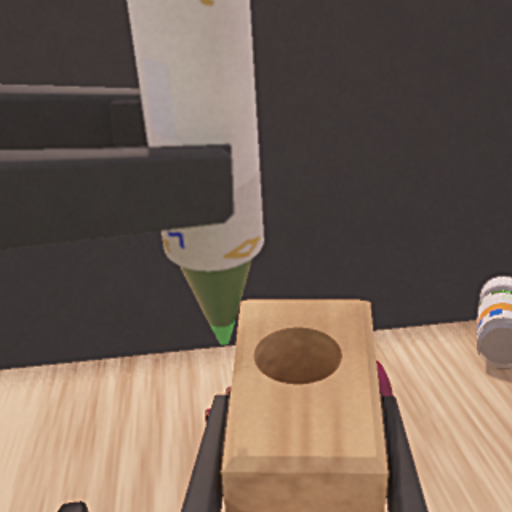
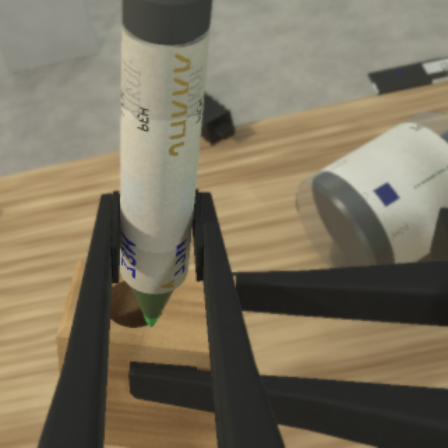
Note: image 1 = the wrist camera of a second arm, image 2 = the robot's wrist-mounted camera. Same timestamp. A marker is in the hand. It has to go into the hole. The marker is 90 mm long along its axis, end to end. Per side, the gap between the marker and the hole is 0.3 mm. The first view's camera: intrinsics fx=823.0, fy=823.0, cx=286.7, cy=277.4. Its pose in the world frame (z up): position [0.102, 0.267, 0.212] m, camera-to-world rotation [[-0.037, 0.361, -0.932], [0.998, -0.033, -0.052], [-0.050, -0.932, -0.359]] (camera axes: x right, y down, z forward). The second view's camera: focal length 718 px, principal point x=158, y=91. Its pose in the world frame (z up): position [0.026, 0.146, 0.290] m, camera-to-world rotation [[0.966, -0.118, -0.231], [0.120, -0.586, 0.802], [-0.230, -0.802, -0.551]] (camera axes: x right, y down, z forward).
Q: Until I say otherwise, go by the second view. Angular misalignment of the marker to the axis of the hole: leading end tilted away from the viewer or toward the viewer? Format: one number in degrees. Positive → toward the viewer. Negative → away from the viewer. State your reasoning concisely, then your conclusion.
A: If it were straight, the marker would be seen about 39° from end-on
It's seen about 37° from end-on
Its back end leans 39 - 37 = 2° toward the viewer, so its leading end points away from the viewer
=> -2

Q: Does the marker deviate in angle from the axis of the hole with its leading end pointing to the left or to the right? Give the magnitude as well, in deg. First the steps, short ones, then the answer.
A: Leading end at x=151, y=324
50 mm back along its center line: x=159, y=162
If it were straight, that would be at x=152, y=157
The difference has a component of 6.9 px to the right
At about 5.1 px/mm, that's 6.9 / 5.1 = 1.4 mm
Its back end leans asin(1.4 / 50) = 2° that way, so its leading end points to the left
=> left, 2°

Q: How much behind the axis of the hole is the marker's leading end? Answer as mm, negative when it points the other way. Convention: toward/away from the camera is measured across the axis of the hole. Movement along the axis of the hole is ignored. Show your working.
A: The second view: leading end at x=151, y=324, hole at x=134, y=302
The first view: leading end at x=224, y=342, hole at x=297, y=354
Let g be the gap along the axis, d the offset away from the second view's camera, and s the offset to the right in the second view
s ≈ 4.0 mm
In the second view it looks -5.0 mm out along the axis: 0.64 g + 0.76 d - 0.01 s = -5.0
In the first view it looks -12.2 mm across the axis (right is positive): 0.99 d + 0.13 s = -12.2
Solving: g = 7.5 mm, d = -12.8 mm
=> -12.8

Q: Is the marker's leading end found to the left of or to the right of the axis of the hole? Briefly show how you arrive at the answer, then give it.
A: Leading end at x=151, y=324, hole at x=134, y=302
Gap along the axis ≈ 7.5 mm
Pushed straight in, it lands at x=151, y=344
Its miss has a component of 16.3 px to the right
Scale that way ≈ 4.03 px/mm
Offset = 16.3 / 4.03 = 4.0 mm
=> right
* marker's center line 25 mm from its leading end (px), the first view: x=211, y=213
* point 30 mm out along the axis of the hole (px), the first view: x=297, y=206
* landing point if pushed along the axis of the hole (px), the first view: x=226, y=376
